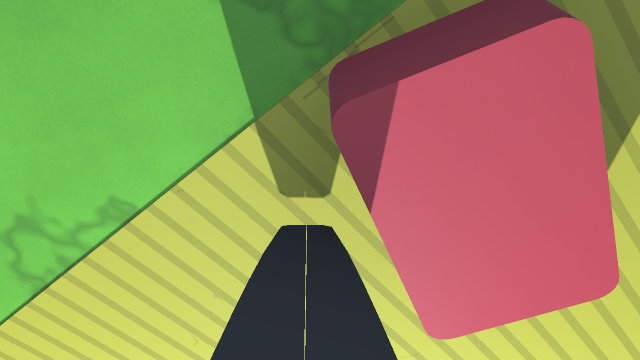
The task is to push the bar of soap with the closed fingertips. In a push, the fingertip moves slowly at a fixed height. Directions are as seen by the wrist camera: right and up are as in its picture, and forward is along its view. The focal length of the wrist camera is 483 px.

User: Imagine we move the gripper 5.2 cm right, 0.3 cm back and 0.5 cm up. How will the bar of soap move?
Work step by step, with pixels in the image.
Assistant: The push goes from (306, 229) to (474, 214).
In the image, it goes mostly right.
The center of mass is at (477, 185). Projected to the push's height, it's at (470, 171).
The push's line passes below the center of mass.
Pushing right, below the center of mass, turns it counterclockwise.
Answer: It slides, and turns counterclockwise by about 35° (seen from above).

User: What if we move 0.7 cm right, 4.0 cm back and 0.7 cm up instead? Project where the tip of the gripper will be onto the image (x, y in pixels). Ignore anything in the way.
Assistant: (332, 216)

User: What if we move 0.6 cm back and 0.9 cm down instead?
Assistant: (305, 260)
